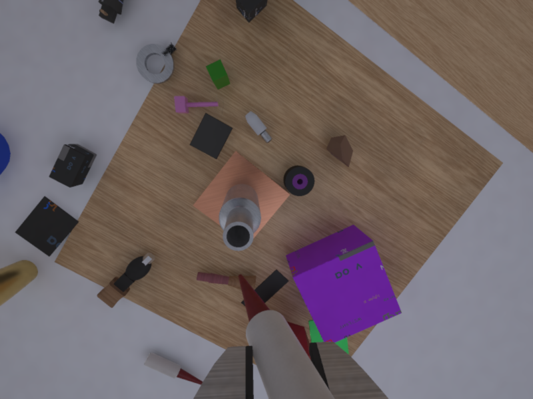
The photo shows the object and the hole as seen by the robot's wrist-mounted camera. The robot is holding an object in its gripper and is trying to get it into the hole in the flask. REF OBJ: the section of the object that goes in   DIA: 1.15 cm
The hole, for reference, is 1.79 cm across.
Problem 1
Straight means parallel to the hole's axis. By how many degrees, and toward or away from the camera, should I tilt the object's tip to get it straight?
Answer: 2 degrees, toward the camera.
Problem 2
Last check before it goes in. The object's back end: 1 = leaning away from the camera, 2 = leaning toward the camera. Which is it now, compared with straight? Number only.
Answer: 2
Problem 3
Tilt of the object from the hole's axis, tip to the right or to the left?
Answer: left
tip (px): (240, 276)
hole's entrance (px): (238, 236)
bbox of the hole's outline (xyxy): [226, 225, 249, 247]
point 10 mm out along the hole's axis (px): (237, 240)
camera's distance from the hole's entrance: 22.5 cm
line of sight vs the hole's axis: 19°
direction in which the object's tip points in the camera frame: [-0.30, -0.19, 0.94]
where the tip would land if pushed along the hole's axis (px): (242, 236)
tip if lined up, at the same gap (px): (234, 276)
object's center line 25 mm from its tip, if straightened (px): (238, 301)
